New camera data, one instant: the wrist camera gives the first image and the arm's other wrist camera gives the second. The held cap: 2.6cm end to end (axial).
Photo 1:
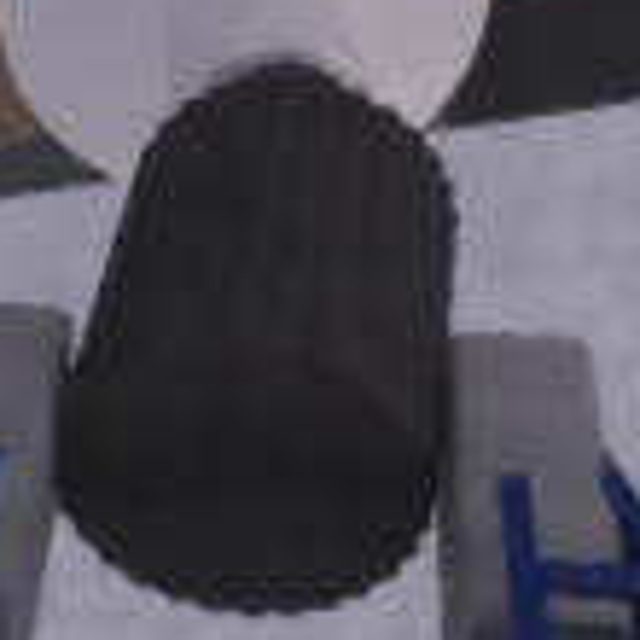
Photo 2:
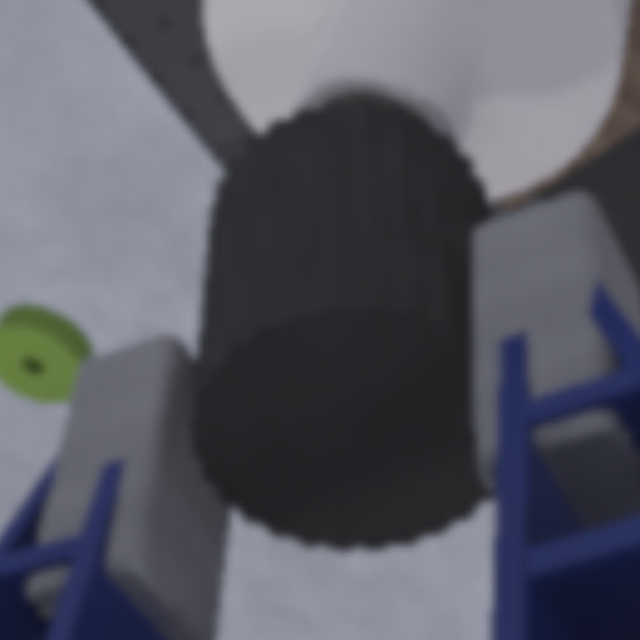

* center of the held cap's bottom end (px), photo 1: (295, 209)
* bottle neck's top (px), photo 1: (277, 132)
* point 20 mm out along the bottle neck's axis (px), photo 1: (318, 316)
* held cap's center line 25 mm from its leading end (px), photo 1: (243, 478)
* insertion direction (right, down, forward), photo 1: [-0.19, -0.56, 0.80]
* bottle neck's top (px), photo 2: (371, 150)
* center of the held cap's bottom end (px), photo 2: (350, 223)
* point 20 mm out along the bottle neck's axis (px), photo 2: (318, 312)
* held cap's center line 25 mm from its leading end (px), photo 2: (357, 430)
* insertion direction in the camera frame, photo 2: [0.15, -0.56, 0.81]
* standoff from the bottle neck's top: 9.3 mm
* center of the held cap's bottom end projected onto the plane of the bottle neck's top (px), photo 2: (373, 152)
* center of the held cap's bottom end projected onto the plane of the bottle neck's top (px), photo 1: (277, 129)

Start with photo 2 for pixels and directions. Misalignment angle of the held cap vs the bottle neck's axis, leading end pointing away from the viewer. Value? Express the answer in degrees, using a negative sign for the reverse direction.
+10

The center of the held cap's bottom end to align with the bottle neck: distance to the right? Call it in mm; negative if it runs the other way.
-0.2

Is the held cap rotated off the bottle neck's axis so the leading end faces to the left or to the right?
left

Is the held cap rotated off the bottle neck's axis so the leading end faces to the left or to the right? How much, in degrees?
left, 11°
